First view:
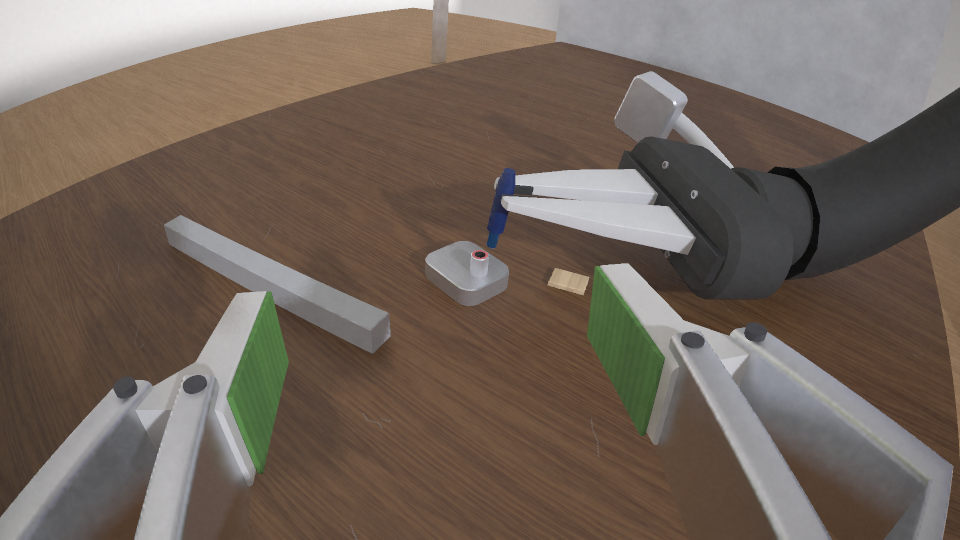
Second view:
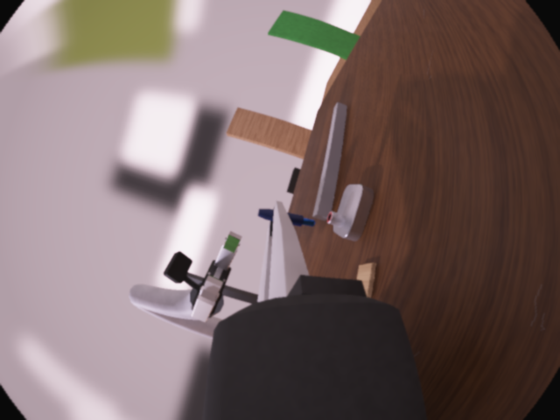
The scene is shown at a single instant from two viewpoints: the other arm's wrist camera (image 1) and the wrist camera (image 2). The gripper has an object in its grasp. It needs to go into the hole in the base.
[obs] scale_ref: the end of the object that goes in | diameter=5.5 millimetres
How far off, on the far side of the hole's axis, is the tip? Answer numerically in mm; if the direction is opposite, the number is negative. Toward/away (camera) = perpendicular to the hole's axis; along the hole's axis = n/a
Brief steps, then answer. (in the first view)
The first view: tip at [491, 246], hole at [480, 254]
The second view: tip at [314, 223], hole at [329, 217]
Let g be the gap along the axis, d the offset away from the first view's camera, and s the offset to the right in the first view
s ≈ 5.6 mm
In the first view it looks 4.9 mm out along the axis: 0.83 g + 0.56 d - 0.01 s = 4.9
In the second view it looks 10.1 mm out along the axis: 0.94 g - 0.25 d - 0.23 s = 10.1
Solving: g = 10.4 mm, d = -6.5 mm
Final answer: -6.5
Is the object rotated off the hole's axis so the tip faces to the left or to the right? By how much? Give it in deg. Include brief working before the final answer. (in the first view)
Tip at [491, 246]
30 mm back along its center line: [503, 198]
If it were straight, that would be at [495, 196]
The difference has a component of 7.5 px to the right
At about 1.98 px/mm, that's 7.5 / 1.98 = 3.8 mm
Its rear end leans asin(3.8 / 30) = 7° that way, so its tip points to the left
Final answer: 7° left
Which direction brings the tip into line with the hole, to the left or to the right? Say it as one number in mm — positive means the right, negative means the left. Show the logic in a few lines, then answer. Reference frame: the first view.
Tip at [491, 246], hole at [480, 254]
Gap along the axis ≈ 10.4 mm
Pushed straight in, it lands at [489, 262]
Its miss has a component of 10.2 px to the right
Scale that way ≈ 1.81 px/mm
Offset = 10.2 / 1.81 = 5.6 mm
Final answer: -5.6
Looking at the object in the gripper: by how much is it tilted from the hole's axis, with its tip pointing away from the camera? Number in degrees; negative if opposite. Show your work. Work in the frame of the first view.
If it were straight, the object would be seen about 57° from end-on
It's seen about 57° from end-on
Its rear end leans 57 - 57 = 0°
Final answer: 0
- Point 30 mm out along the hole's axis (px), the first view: [483, 207]
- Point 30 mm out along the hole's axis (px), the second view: [295, 206]
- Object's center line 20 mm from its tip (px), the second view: [290, 218]
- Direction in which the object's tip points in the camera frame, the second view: [0.97, 0.20, 0.15]
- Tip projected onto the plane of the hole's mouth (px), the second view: [325, 227]
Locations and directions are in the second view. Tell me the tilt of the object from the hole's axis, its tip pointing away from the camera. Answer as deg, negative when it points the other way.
4
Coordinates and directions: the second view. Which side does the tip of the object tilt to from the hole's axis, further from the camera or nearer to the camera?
Further
